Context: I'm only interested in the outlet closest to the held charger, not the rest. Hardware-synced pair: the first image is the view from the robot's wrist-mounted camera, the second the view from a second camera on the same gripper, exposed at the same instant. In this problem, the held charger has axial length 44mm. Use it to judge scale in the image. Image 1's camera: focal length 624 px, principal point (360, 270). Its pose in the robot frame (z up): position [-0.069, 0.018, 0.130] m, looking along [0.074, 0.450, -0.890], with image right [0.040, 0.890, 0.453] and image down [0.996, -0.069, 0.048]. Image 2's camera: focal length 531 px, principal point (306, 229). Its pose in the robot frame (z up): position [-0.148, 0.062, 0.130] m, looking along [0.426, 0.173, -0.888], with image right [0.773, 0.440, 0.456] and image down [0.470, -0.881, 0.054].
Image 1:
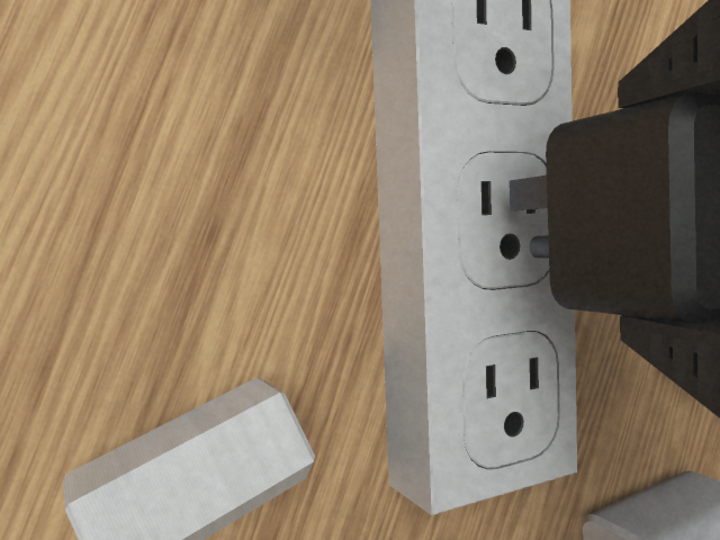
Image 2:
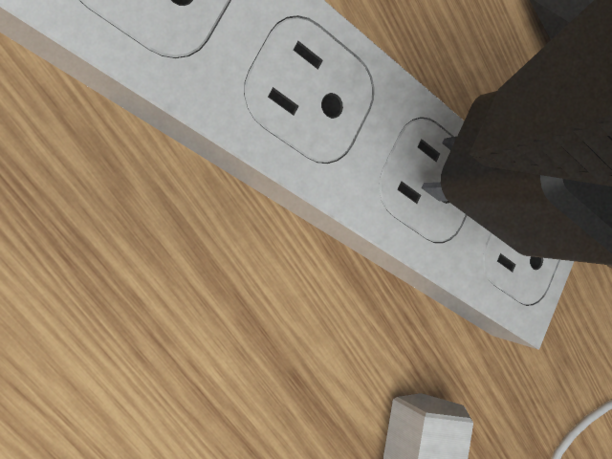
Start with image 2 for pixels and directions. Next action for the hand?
It's lined up and straight, so slide it straight in.
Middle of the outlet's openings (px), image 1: (509, 220)
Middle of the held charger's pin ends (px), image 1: (535, 219)
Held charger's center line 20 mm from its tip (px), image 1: (611, 214)
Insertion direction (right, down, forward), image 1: [-0.45, -0.05, 0.89]
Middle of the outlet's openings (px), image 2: (432, 181)
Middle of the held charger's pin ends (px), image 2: (454, 180)
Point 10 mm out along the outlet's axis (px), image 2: (459, 180)
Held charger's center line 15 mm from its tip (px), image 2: (500, 177)
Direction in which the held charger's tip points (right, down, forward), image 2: [-0.44, -0.04, 0.90]
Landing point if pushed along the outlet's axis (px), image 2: (432, 181)
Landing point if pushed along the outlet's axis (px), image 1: (509, 220)
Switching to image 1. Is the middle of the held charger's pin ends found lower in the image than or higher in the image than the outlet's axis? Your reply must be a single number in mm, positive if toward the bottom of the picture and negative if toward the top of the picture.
0.0
